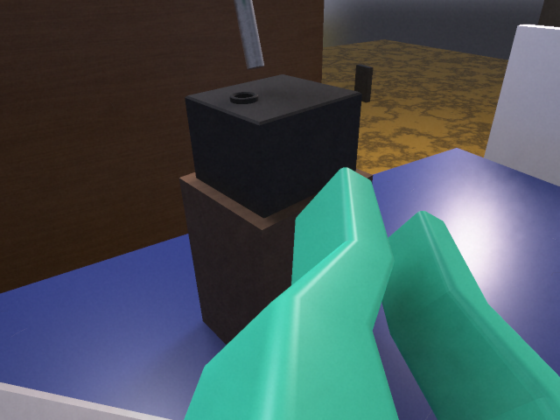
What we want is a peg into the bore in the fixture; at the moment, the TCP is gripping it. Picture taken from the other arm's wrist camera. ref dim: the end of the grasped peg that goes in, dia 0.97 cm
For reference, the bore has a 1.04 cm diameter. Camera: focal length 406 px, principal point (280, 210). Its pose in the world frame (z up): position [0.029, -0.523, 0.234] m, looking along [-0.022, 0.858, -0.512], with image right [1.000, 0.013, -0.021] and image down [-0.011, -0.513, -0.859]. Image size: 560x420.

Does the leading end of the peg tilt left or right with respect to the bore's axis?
Right
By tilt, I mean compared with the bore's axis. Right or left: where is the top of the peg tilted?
left
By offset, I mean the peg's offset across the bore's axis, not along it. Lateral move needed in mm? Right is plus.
-7.2 mm
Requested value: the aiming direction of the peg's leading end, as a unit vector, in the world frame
[0.17, -0.28, -0.94]
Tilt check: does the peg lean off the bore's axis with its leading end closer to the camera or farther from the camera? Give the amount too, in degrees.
Closer, 17°
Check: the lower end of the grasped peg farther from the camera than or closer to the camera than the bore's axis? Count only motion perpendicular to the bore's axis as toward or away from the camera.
Farther
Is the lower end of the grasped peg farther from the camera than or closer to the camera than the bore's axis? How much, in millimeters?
Farther, 17.7 mm
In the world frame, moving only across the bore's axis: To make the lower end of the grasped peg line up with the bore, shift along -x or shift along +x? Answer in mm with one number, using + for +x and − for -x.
-5.6
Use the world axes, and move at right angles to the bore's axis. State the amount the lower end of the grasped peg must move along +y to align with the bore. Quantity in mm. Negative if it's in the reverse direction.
-18.2
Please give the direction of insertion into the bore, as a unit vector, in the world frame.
[0.00, 0.00, -1.00]
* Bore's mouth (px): (243, 94)
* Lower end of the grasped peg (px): (255, 67)
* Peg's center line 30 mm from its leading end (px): (244, 9)
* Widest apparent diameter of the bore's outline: 20 px
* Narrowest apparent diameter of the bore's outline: 5 px
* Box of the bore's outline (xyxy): [234, 92, 253, 97]
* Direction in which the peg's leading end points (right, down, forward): [0.19, 0.95, 0.24]
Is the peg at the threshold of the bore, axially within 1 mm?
No
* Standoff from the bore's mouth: 9.9 mm
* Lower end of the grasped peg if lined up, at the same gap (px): (242, 75)
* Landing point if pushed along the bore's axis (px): (256, 85)
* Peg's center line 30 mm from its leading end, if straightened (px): (252, 6)
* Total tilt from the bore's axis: 19°
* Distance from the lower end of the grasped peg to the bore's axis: 19.1 mm
